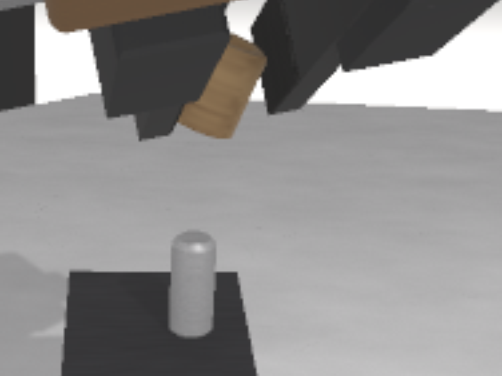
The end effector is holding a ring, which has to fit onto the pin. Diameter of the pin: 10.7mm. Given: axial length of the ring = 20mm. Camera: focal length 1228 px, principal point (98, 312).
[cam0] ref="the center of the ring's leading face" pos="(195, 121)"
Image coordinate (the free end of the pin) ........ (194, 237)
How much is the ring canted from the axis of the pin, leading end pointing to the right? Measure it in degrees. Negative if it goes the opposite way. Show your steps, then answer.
Leading end at (195, 121)
20 mm back along its center line: (231, 40)
If it were straight, that would be at (199, 35)
The difference has a component of 32.9 px to the right
At about 4.5 px/mm, that's 32.9 / 4.5 = 7.3 mm
Its back end leans asin(7.3 / 20) = 21° that way, so its leading end points to the left
Answer: -21

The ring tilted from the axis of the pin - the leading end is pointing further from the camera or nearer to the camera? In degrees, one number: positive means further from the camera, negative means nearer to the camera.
-5

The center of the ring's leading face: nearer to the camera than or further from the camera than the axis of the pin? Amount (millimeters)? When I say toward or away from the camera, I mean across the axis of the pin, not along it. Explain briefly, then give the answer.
Leading end at (195, 121), pin at (194, 237)
Gap along the axis ≈ 27.6 mm
Pushed straight on, it lands at (191, 231)
Its miss has a component of 6.3 px further from the camera
Scale that way ≈ 1.71 px/mm
Offset = 6.3 / 1.71 = 3.7 mm
Answer: Further, 3.7 mm
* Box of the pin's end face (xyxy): [178, 230, 210, 244]
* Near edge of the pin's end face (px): (194, 244)
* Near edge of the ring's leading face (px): (196, 132)
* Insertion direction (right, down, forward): [0.00, 0.88, 0.47]
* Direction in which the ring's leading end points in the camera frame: [-0.37, 0.84, 0.39]
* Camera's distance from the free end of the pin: 29.3 cm
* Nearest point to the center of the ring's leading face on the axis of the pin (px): (199, 126)
